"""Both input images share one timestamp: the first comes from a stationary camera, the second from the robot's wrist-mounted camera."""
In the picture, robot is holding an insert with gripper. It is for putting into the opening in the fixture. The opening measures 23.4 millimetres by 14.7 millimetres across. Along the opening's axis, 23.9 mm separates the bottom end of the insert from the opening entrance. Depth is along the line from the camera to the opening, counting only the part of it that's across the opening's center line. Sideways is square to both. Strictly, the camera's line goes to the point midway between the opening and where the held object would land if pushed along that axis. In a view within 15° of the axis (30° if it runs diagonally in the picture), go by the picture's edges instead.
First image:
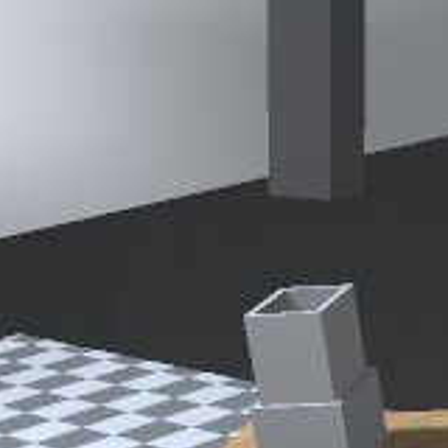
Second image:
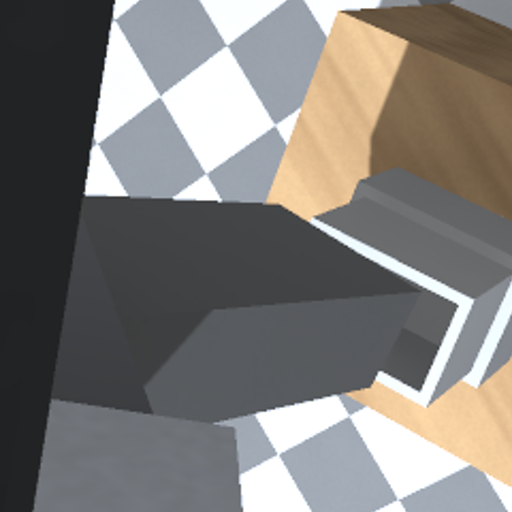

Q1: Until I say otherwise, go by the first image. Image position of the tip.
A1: (317, 193)

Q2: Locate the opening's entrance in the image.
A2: (299, 300)

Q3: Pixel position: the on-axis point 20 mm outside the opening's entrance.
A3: (284, 213)

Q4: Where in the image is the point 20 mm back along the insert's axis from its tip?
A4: (317, 100)

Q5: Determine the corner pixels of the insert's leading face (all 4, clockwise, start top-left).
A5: (269, 195), (306, 187), (364, 192), (330, 200)

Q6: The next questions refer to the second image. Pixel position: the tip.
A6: (324, 293)

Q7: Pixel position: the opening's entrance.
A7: (368, 311)

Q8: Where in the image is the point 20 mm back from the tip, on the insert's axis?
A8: (250, 299)

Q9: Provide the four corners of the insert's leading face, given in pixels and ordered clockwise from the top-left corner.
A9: (279, 204), (422, 291), (370, 387), (233, 295)

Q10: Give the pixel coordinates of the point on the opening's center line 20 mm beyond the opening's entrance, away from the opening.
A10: (313, 343)

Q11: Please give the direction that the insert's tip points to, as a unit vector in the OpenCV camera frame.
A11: [0.53, 0.01, 0.85]

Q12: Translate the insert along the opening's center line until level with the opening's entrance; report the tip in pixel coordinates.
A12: (390, 260)

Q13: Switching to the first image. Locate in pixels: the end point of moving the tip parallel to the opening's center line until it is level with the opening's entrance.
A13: (335, 298)

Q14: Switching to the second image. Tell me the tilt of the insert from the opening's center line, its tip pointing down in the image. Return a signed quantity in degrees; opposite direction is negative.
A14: 9

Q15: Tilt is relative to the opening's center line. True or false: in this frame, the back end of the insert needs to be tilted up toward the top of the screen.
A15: False

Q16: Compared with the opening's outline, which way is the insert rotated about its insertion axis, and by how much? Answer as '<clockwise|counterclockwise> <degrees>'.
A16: clockwise 3

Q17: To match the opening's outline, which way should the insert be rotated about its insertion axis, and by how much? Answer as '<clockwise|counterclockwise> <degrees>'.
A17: counterclockwise 3

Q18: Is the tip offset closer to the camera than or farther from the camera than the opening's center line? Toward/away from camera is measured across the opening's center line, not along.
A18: closer

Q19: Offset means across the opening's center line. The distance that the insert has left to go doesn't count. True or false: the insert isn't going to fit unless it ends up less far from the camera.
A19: False

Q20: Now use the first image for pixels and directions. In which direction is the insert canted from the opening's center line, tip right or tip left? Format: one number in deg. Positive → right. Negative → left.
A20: -9

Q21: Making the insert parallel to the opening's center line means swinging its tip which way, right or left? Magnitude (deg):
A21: 9 degrees right

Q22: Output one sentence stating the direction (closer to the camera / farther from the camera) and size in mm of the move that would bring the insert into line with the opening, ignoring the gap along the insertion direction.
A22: Move it 2.9 mm farther from the camera.

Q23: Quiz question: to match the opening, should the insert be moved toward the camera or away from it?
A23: Away from it

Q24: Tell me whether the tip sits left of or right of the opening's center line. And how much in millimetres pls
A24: 8.1 mm right

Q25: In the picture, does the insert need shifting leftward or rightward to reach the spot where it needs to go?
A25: It needs shifting leftward.
